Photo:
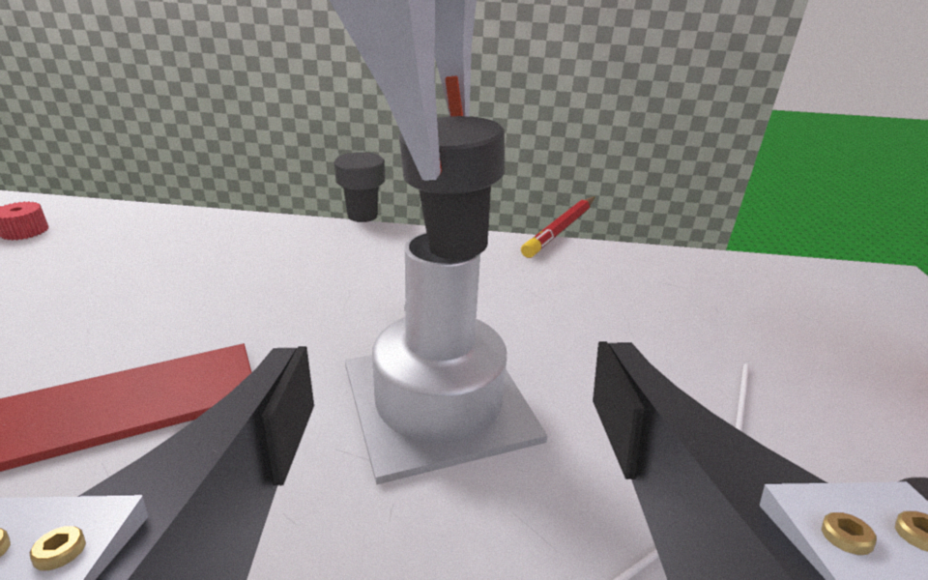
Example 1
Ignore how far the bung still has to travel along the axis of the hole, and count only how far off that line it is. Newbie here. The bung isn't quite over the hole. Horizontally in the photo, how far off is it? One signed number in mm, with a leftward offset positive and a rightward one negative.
-6 mm
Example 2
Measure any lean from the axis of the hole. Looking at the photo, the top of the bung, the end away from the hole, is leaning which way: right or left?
left
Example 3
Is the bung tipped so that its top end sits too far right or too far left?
left
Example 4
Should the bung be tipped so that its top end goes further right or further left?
right
